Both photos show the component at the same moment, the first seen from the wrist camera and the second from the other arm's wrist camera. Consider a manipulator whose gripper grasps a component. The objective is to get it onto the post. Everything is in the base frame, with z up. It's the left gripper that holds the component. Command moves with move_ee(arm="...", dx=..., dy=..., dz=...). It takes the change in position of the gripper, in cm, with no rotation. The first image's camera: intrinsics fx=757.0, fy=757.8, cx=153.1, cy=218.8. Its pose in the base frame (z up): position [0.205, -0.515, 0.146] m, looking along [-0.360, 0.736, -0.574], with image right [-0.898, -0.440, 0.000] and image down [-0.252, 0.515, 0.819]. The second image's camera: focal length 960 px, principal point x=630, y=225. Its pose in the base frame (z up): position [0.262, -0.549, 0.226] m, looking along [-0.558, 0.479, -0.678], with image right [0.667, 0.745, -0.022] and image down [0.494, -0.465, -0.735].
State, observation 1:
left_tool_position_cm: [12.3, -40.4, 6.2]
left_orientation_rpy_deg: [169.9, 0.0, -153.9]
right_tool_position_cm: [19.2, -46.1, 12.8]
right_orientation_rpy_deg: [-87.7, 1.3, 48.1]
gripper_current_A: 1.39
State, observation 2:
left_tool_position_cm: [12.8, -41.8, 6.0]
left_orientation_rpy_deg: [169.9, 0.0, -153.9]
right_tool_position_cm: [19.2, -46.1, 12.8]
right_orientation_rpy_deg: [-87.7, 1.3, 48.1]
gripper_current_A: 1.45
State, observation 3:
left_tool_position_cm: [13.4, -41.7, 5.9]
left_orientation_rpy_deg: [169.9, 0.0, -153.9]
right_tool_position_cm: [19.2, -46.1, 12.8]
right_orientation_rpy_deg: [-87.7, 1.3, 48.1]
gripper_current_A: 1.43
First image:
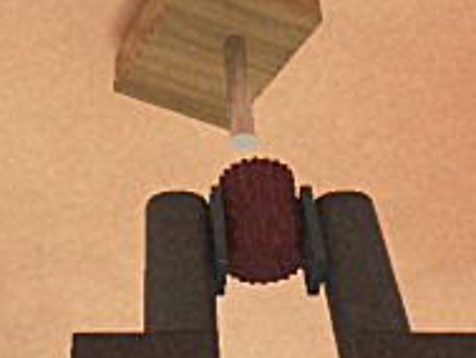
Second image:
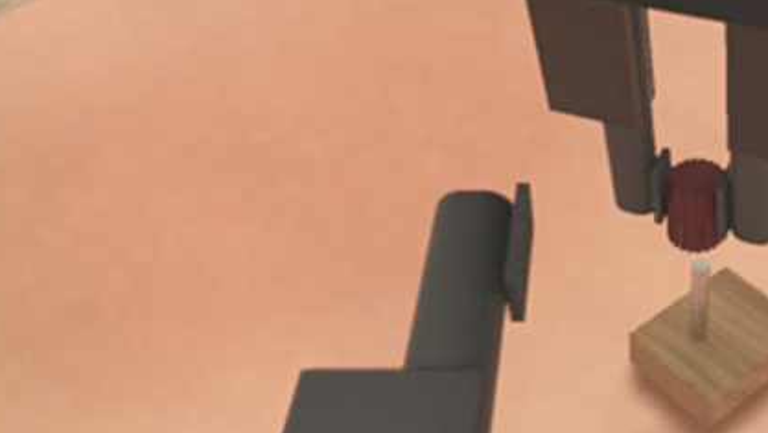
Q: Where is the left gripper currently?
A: [13.4, -41.7, 5.9]
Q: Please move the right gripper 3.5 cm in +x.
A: move_ee(arm="right", dx=3.5, dy=0.0, dz=0.0)
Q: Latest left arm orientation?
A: [169.9, 0.0, -153.9]
